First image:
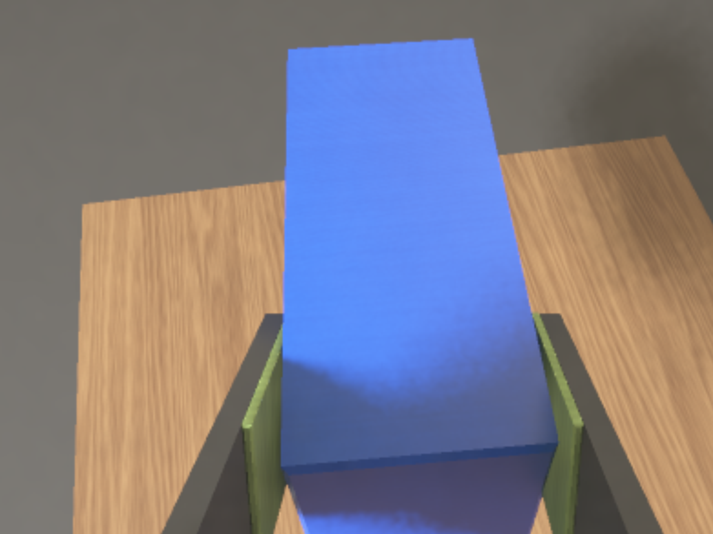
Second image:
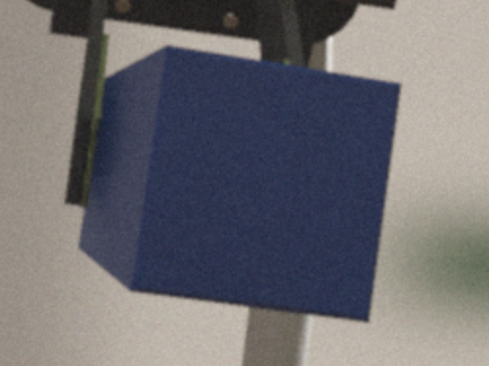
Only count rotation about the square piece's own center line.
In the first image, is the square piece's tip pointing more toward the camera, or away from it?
Away
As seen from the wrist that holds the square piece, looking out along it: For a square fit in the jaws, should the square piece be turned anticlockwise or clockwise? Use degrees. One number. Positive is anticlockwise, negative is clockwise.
-1
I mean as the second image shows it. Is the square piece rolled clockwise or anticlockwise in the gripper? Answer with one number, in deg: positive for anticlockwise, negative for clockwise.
-1
